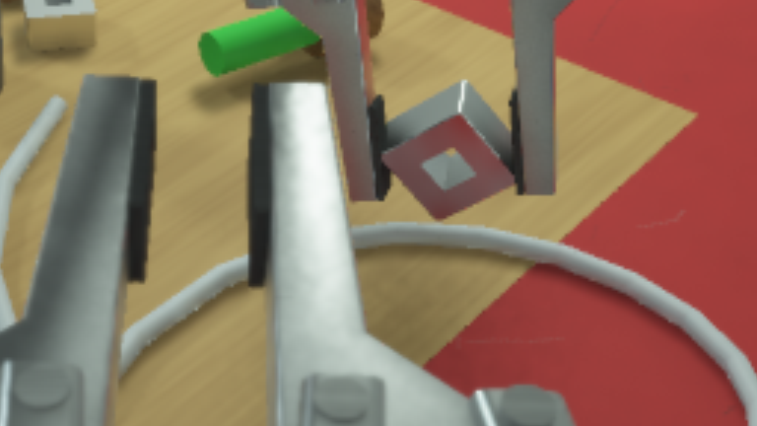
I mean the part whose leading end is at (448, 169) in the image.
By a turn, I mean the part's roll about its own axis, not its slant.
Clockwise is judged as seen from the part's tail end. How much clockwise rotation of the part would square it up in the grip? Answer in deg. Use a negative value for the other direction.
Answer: -29
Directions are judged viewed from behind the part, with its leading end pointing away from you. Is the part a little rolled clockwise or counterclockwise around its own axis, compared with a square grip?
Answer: Clockwise
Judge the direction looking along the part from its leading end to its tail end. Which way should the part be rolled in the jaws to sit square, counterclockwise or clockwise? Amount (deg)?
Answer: Clockwise, 29°
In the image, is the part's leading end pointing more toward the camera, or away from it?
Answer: Toward
